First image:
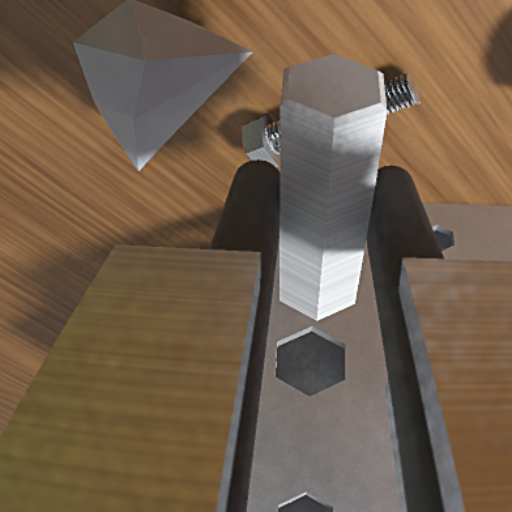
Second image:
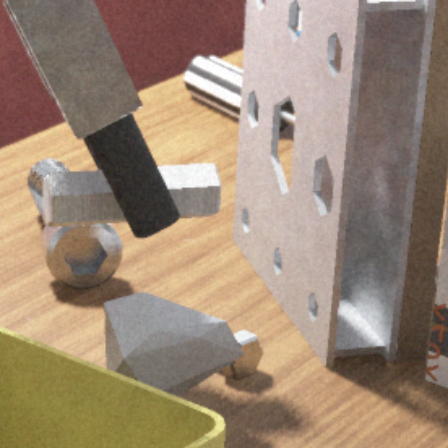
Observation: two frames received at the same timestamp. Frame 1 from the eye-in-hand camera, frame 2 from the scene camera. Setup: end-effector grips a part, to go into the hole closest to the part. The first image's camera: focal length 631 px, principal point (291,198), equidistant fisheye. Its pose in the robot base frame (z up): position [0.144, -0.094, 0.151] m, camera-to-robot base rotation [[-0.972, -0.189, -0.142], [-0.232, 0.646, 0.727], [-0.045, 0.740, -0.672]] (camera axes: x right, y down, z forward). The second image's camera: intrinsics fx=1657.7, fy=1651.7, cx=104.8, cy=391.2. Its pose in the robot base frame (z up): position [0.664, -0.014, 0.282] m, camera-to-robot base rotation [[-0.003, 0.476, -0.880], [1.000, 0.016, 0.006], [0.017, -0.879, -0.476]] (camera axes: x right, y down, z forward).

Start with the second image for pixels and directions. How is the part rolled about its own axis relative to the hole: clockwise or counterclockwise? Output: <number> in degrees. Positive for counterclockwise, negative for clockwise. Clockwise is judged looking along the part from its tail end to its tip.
0
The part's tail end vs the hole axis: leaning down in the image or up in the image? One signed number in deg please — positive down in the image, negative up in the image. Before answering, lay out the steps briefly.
Tip at (214,189)
50 mm back along its center line: (76,198)
If it were straight, that would be at (76,199)
The difference has a component of 0.4 px up in the image
At about 2.88 px/mm, that's 0.4 / 2.88 = 0.1 mm
Its tail end leans asin(0.1 / 50) = 0° that way
Answer: 0
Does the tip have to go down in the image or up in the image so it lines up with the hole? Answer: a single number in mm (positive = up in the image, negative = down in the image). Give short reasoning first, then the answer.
Tip at (214,189), hole at (323,185)
Gap along the axis ≈ 40.5 mm
Pushed straight in, it lands at (323,182)
Its miss has a component of 3.2 px up in the image
Scale that way ≈ 2.79 px/mm
Offset = 3.2 / 2.79 = 1.1 mm
Answer: -1.1
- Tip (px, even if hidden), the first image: (317,286)
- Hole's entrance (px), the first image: (310,360)
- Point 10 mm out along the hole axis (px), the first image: (312,344)
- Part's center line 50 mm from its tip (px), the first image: (330,130)
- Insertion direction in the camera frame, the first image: [-0.01, 0.67, 0.74]
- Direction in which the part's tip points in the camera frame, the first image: [-0.02, 0.67, 0.74]
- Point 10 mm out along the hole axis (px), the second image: (296,187)
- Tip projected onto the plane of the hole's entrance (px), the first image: (311,364)
